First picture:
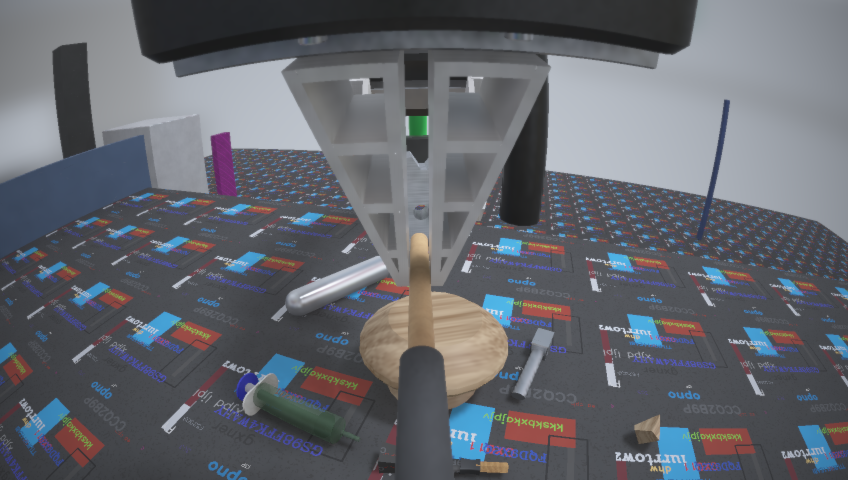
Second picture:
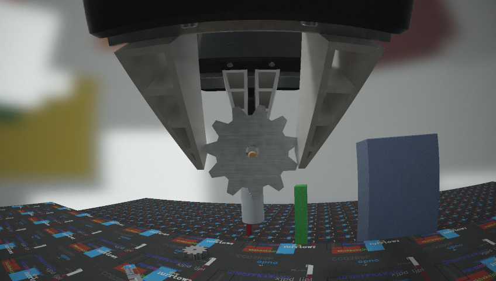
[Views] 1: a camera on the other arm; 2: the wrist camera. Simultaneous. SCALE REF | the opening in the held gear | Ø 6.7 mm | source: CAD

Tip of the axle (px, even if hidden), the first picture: (419, 239)
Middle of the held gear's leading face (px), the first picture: (421, 212)
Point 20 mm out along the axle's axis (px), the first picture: (418, 218)
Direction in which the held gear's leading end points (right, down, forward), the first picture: [0.10, 0.42, -0.90]
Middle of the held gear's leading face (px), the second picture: (250, 152)
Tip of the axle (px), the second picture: (252, 155)
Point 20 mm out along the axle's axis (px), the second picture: (252, 155)
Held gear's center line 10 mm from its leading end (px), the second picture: (252, 151)
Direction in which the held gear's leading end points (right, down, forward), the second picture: [-0.07, 0.09, 0.99]
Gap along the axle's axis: 23.6 mm
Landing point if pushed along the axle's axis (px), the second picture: (250, 153)
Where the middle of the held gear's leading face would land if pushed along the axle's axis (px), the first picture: (422, 235)
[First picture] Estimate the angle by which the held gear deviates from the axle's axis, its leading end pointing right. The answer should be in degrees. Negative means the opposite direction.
4.7
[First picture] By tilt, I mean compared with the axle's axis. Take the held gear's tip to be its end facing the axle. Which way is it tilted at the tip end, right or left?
right
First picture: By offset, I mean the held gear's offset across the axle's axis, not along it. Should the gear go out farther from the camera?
Yes
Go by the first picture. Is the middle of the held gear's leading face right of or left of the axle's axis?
Right
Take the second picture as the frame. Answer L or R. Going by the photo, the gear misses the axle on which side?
L
